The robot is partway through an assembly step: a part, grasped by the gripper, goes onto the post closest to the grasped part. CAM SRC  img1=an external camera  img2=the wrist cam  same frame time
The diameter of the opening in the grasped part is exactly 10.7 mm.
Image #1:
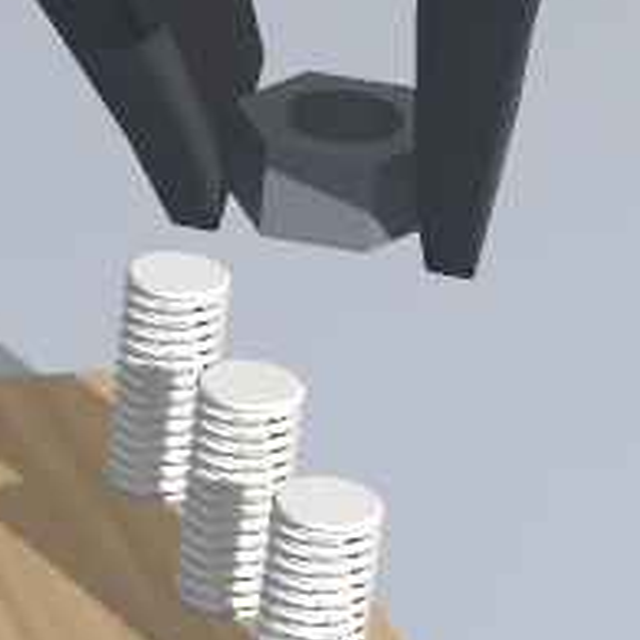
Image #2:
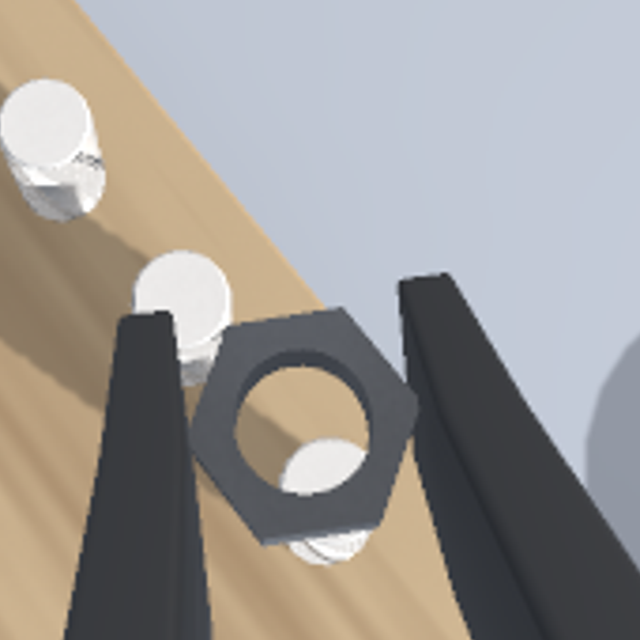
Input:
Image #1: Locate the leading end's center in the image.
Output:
(332, 206)

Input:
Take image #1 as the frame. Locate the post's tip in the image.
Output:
(328, 500)

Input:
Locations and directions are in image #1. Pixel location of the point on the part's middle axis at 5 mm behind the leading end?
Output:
(338, 153)

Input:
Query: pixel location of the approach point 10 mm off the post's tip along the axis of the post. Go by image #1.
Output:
(341, 398)

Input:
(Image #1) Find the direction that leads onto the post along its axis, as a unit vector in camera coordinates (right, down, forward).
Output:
[-0.04, 0.86, 0.51]

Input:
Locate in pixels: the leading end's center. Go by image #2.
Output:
(301, 434)

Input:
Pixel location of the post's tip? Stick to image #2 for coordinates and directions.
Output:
(331, 490)

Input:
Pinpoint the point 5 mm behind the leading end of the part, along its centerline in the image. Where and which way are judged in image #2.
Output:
(302, 426)

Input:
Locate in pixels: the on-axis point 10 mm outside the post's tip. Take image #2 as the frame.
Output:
(335, 477)

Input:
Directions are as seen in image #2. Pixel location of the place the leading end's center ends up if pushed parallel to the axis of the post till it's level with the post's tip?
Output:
(295, 475)

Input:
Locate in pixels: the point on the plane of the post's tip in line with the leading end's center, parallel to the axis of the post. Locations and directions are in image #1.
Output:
(298, 485)

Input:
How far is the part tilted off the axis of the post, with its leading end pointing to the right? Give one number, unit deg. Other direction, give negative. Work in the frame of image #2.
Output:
0.7

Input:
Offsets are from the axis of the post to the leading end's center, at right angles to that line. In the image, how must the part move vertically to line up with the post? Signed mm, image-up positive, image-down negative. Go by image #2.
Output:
-1.4 mm
